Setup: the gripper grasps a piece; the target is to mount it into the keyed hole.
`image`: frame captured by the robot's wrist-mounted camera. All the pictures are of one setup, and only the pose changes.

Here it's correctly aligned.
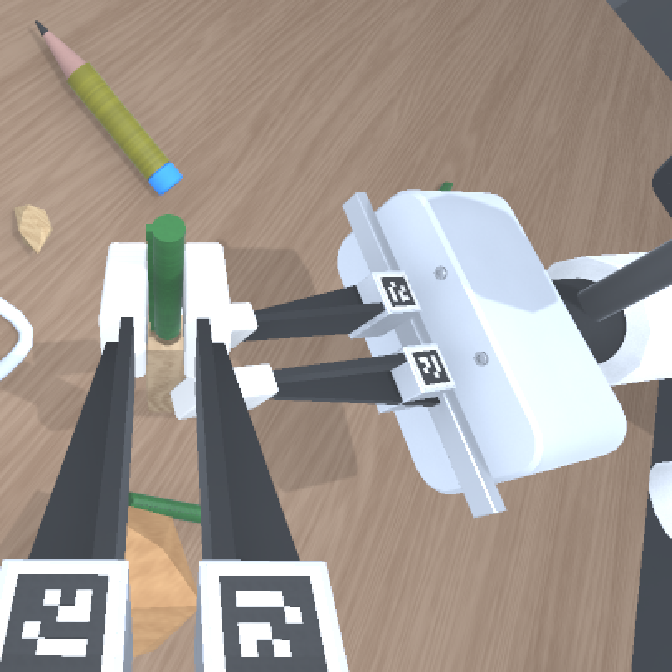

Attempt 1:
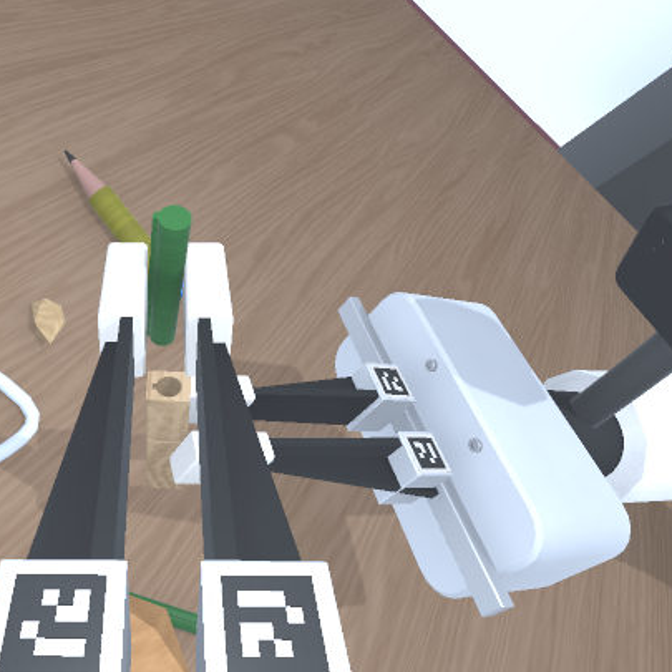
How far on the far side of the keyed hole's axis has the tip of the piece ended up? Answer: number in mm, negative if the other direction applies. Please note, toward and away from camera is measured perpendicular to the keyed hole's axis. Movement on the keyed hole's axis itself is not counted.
0.1

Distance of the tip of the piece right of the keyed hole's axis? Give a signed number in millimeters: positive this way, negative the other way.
-2.3
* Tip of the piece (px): (162, 334)
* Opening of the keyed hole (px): (168, 385)
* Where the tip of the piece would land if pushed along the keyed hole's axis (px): (161, 385)

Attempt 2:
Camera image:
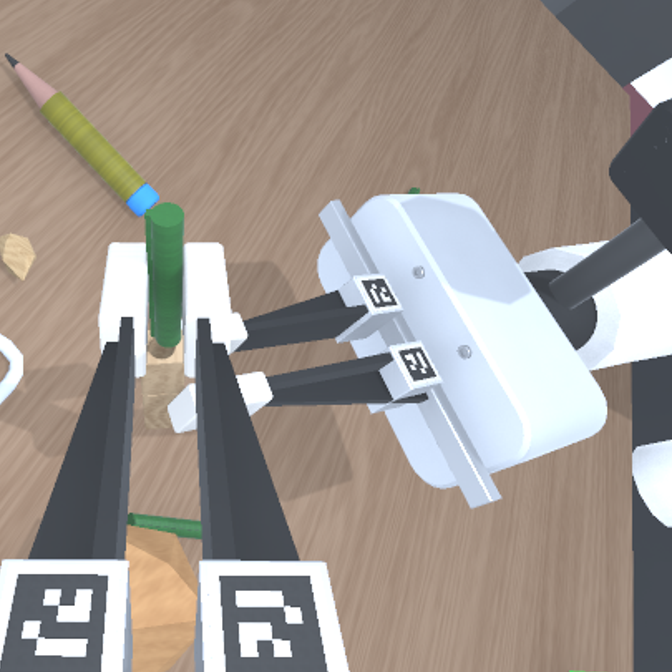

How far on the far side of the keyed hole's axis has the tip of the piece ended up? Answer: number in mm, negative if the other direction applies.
-1.1

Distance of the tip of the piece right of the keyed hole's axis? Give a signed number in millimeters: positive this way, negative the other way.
2.0
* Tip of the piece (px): (168, 336)
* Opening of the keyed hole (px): (161, 346)
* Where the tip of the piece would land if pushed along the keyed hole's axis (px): (168, 349)

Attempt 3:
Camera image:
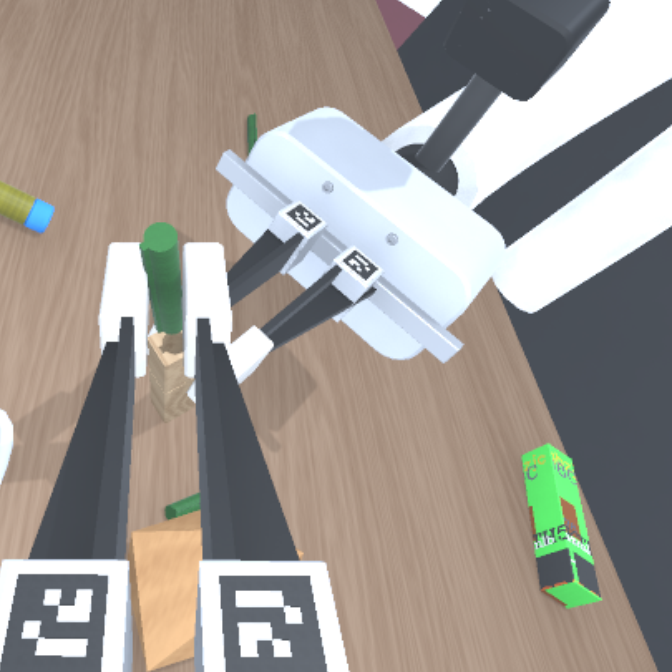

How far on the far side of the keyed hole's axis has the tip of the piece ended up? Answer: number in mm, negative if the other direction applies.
0.8

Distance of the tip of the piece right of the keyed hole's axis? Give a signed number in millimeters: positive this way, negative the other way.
-1.1
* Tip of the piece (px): (171, 322)
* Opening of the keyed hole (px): (175, 341)
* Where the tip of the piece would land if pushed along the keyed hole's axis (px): (171, 339)

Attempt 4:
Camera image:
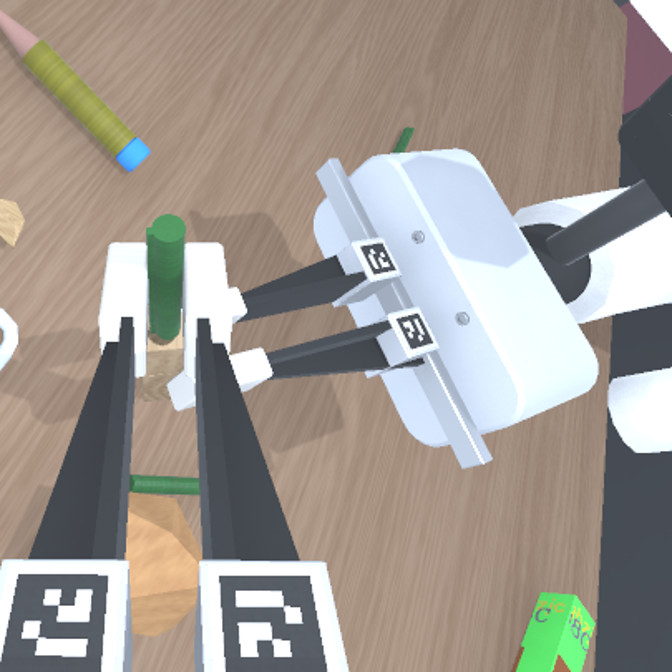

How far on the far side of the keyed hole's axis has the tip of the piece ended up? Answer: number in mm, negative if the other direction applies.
0.3

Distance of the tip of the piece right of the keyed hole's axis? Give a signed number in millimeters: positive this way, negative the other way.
1.6
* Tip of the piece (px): (167, 328)
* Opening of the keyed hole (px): (161, 331)
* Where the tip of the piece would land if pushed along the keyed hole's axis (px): (167, 331)

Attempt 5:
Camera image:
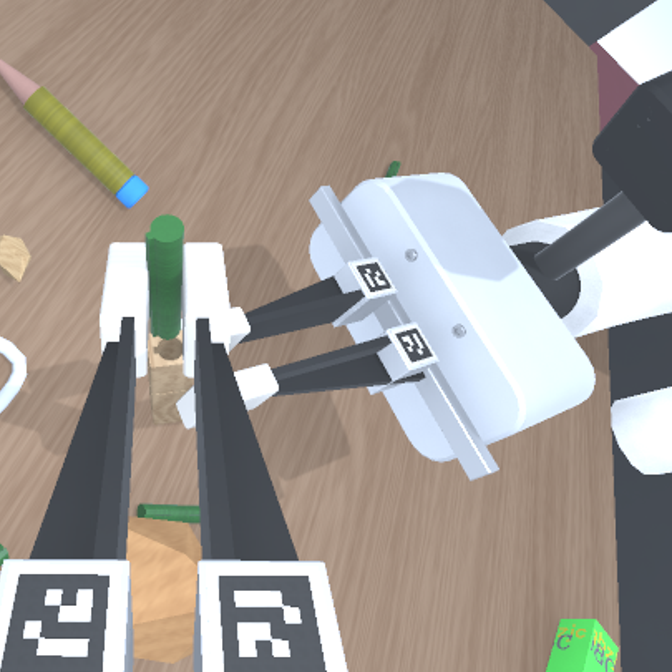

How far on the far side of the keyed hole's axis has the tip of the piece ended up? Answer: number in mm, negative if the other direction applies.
1.4

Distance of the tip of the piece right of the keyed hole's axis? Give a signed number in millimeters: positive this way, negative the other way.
-0.9
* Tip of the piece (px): (167, 327)
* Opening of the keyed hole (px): (170, 347)
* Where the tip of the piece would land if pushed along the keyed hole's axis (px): (167, 343)

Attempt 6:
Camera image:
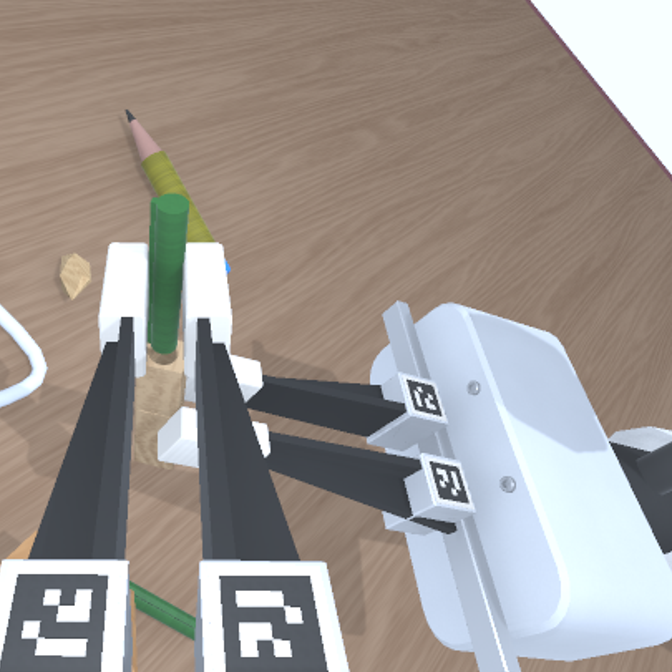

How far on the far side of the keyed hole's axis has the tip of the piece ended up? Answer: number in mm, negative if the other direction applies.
0.0

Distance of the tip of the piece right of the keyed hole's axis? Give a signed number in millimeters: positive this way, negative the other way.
0.0
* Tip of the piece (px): (163, 343)
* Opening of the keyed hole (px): (163, 353)
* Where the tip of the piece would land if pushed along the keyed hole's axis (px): (163, 352)

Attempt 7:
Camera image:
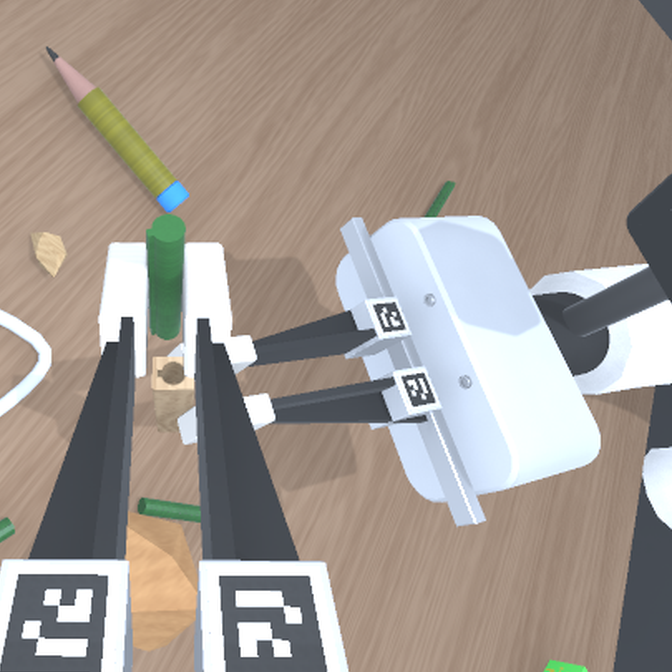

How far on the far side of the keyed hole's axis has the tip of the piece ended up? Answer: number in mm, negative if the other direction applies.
3.8

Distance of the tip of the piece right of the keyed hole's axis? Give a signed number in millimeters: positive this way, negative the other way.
-1.2
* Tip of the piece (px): (167, 328)
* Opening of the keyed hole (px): (173, 372)
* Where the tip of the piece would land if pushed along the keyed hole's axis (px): (168, 361)
